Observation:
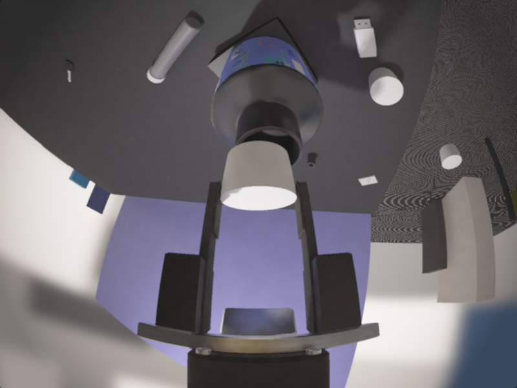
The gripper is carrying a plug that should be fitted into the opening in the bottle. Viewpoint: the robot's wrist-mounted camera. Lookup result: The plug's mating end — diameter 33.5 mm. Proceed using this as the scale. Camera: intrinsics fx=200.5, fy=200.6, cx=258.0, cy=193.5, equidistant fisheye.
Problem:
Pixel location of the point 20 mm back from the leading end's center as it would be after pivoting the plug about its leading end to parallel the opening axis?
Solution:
(257, 190)

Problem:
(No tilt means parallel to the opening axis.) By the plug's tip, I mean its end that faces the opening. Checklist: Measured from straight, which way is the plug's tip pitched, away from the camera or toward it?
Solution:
The tip is pitched 13° toward the camera.

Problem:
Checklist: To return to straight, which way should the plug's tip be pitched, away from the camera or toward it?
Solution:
The tip should be pitched 13° away from the camera.

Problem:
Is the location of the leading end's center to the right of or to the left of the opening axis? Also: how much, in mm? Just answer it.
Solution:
Left, 6 mm

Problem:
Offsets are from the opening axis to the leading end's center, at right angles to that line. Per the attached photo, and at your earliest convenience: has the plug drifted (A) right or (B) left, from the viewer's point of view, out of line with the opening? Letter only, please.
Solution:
B

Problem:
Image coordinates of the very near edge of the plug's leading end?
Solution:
(256, 141)

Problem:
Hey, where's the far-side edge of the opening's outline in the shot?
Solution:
(268, 173)

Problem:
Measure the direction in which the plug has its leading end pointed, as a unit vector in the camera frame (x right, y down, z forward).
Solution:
[-0.01, -0.94, 0.33]

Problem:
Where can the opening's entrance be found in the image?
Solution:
(269, 154)

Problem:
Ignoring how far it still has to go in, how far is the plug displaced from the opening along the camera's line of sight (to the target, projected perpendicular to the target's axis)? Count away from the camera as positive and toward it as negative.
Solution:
-5 mm

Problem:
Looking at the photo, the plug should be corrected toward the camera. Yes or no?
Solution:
No

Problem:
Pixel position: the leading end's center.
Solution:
(257, 158)

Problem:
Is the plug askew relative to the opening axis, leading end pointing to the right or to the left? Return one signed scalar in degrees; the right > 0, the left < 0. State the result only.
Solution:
0

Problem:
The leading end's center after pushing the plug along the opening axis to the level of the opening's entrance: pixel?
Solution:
(257, 147)
